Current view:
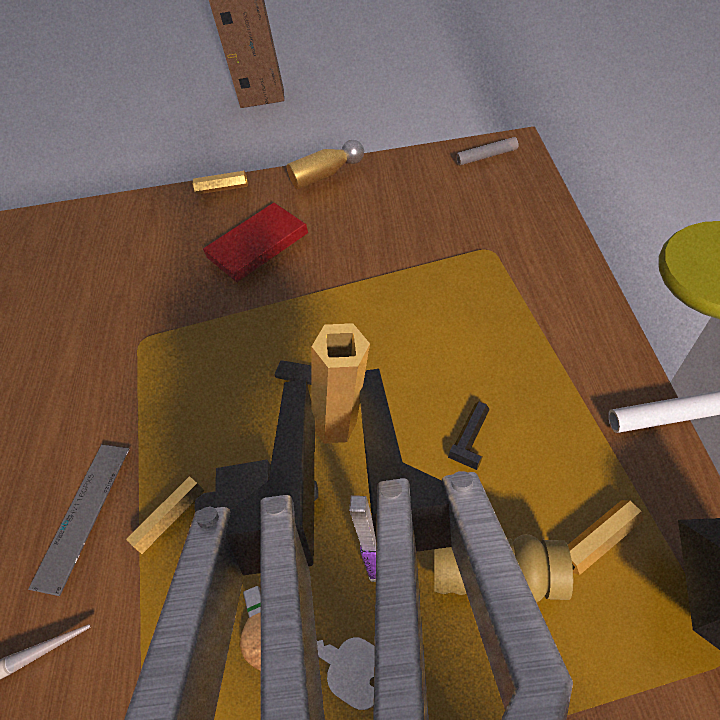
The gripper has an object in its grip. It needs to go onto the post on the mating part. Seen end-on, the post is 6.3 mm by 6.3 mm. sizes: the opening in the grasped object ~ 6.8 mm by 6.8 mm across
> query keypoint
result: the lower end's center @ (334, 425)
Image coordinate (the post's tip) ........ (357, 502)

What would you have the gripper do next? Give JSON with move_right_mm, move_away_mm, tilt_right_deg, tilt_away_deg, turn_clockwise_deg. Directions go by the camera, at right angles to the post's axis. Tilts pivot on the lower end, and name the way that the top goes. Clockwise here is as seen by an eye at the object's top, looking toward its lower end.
{"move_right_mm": 0.3, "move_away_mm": -4.2, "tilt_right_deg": -9, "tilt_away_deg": 8, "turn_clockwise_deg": 11}
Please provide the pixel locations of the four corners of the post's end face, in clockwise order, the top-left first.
(351, 496), (365, 496), (364, 509), (350, 509)
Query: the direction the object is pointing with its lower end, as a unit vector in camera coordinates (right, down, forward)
[-0.08, 0.51, 0.86]
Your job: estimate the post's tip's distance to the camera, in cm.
22.3 cm
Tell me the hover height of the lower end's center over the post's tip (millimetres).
54.8
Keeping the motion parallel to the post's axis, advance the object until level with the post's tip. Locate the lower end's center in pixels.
(354, 493)
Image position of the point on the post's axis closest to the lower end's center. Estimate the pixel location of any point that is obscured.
(338, 436)
